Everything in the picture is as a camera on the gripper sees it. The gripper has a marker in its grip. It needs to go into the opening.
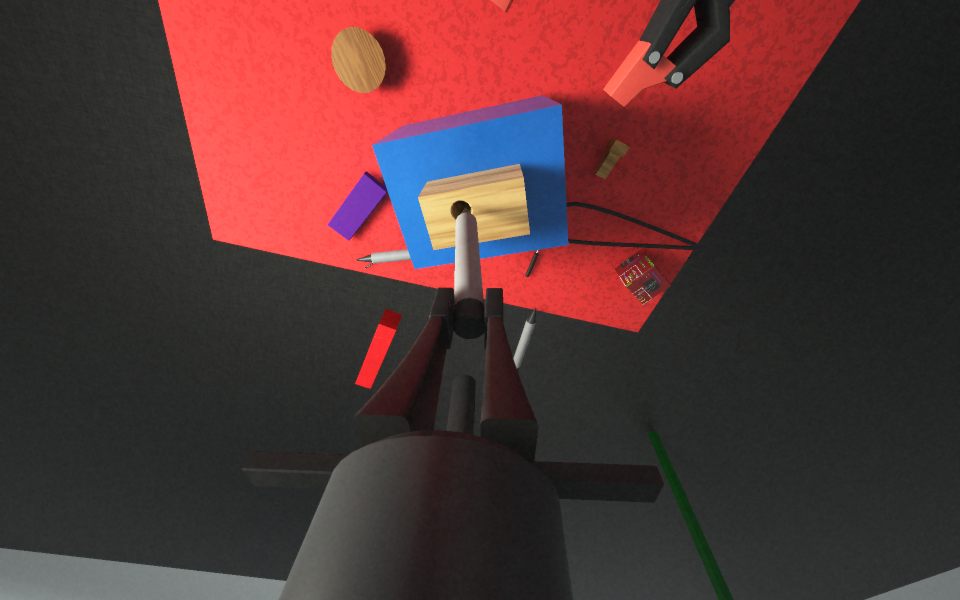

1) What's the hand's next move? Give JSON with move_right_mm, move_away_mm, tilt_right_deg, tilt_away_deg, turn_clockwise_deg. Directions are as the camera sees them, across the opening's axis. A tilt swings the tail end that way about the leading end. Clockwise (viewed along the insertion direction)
{"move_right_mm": -2.9, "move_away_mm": 3.7, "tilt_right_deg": -5, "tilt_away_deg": -3, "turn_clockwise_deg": 0}
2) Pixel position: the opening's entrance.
(461, 210)
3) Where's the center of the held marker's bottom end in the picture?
(465, 208)
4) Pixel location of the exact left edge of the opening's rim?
(451, 208)
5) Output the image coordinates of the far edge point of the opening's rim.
(459, 220)
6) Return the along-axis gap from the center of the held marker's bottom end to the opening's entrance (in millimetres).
1.5
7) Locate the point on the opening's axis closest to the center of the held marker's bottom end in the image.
(461, 211)
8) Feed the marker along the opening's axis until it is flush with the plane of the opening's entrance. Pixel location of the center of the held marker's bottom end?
(465, 207)
